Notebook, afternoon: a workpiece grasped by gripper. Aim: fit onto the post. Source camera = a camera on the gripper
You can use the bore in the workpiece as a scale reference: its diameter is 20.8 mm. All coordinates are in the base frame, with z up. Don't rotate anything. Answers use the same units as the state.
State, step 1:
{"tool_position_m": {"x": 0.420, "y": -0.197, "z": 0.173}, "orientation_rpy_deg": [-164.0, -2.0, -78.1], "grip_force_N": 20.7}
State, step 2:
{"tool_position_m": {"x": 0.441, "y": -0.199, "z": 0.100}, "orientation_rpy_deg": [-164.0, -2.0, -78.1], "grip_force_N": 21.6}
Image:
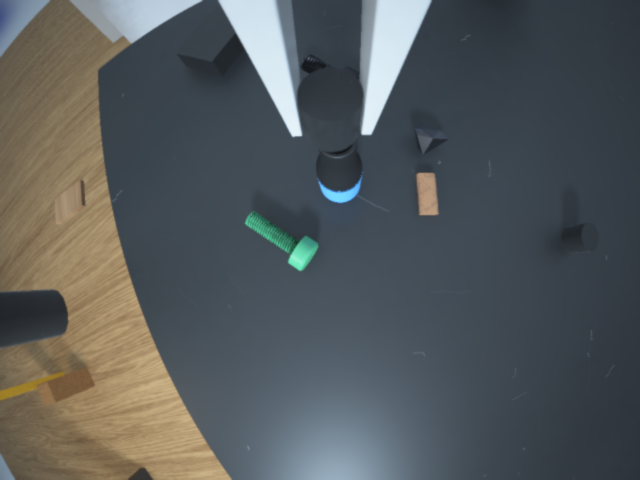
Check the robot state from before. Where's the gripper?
{"x": 0.441, "y": -0.199, "z": 0.100}
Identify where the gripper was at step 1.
{"x": 0.420, "y": -0.197, "z": 0.173}
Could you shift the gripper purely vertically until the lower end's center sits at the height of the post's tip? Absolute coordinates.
{"x": 0.441, "y": -0.199, "z": 0.088}
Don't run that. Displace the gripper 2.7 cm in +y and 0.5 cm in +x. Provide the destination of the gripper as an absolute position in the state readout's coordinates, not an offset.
{"x": 0.446, "y": -0.172, "z": 0.100}
